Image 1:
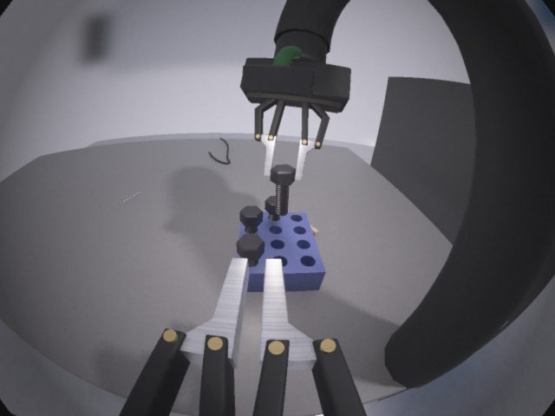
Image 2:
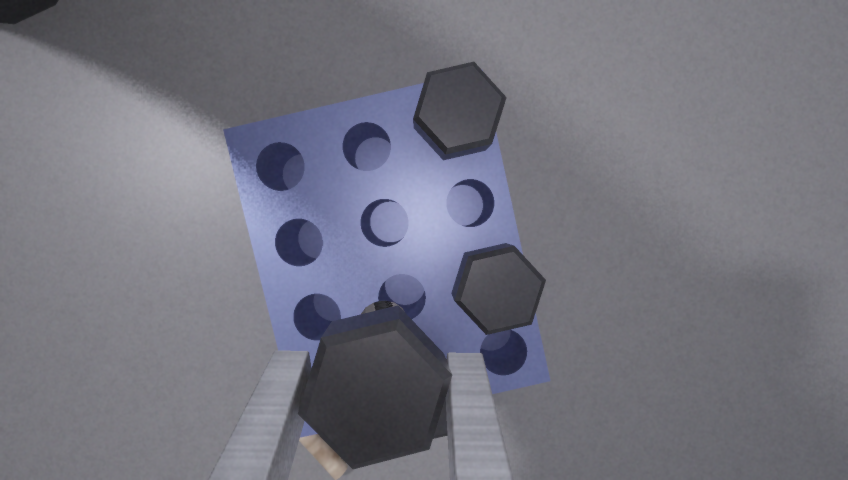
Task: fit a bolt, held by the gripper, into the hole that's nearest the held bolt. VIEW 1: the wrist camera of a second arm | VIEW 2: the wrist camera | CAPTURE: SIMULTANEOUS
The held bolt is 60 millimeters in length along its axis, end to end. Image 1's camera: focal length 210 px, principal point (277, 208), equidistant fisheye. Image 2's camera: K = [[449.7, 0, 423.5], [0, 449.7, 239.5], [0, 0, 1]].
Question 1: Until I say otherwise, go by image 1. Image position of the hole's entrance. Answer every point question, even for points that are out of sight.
(275, 229)
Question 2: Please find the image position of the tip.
(281, 212)
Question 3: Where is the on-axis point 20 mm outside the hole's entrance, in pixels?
(277, 217)
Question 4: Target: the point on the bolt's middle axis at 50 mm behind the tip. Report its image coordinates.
(283, 176)
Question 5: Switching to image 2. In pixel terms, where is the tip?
(383, 324)
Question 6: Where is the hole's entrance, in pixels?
(402, 297)
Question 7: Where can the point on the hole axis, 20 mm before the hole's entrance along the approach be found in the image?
(399, 308)
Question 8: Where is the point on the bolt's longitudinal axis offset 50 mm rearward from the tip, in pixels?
(377, 378)
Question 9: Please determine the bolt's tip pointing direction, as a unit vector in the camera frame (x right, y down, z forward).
[-0.07, -0.03, 1.00]
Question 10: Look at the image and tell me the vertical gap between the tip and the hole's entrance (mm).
25.0 mm
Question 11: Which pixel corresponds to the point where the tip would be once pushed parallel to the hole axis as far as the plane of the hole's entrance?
(389, 308)
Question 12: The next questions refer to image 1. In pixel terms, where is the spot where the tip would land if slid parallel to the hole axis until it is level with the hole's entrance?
(279, 228)
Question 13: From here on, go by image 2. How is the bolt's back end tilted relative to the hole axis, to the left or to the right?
Right
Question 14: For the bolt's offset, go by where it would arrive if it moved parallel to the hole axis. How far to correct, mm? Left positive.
-4.7 mm
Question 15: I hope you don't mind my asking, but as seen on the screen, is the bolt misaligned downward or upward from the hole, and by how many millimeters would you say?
Downward, 4.0 mm
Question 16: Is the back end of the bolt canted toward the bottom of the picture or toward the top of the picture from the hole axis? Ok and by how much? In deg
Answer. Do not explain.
Up, 1°
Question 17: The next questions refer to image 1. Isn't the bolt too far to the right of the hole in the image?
Yes
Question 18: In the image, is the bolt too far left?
No
